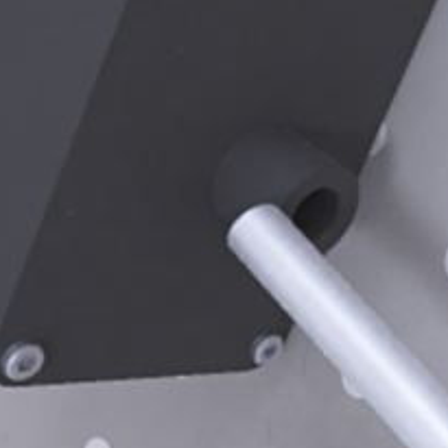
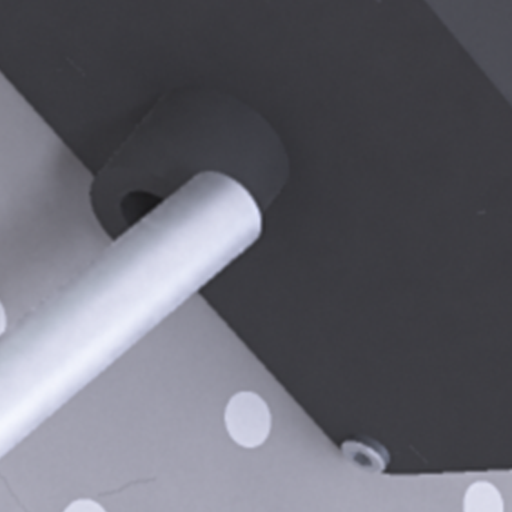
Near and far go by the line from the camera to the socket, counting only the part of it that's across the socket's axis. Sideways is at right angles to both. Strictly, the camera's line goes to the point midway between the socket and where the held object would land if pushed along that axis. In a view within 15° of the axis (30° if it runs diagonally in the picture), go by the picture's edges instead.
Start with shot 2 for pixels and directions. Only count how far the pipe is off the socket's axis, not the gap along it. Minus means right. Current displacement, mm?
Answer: -4.6 mm
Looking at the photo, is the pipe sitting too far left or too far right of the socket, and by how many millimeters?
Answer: Too far right, 4.6 mm
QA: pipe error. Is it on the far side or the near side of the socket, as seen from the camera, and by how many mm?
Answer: Near side, 14.9 mm
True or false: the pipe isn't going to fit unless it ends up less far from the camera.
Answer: False
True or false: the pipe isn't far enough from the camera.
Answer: True
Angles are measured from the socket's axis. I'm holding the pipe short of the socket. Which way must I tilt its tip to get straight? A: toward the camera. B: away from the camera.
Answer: A
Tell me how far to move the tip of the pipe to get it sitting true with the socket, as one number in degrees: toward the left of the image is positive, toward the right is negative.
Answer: 10.0°
